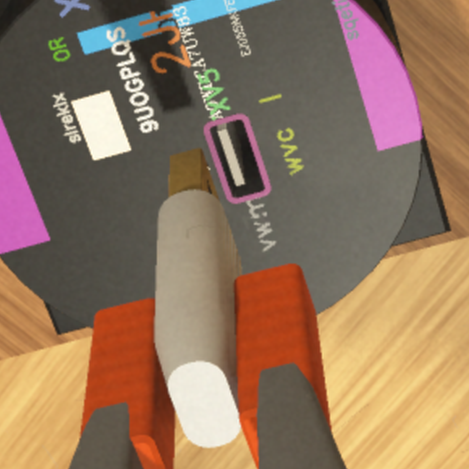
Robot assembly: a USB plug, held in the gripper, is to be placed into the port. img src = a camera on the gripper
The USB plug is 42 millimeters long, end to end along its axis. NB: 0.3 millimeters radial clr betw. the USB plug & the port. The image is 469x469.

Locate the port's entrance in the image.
(237, 159)

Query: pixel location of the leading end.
(198, 188)

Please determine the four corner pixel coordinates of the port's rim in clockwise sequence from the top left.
(208, 127), (242, 118), (266, 190), (233, 199)

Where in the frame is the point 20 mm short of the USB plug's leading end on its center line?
(200, 276)

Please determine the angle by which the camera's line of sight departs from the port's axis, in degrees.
31

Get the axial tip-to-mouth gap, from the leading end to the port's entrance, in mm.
13.1

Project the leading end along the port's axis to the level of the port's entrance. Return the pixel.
(196, 138)

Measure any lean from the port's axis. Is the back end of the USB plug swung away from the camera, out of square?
No

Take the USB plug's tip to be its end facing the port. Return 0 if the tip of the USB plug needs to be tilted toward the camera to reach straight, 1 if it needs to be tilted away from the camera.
0

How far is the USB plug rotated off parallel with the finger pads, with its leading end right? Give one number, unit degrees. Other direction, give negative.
-2

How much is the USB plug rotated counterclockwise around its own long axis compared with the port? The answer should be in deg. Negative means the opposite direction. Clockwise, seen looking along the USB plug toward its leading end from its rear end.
0

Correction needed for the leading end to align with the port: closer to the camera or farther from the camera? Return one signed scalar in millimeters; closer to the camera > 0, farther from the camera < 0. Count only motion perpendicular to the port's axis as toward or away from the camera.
-3.8

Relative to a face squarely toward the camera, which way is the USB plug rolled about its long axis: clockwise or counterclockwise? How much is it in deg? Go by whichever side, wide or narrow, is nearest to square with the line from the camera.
16° counterclockwise
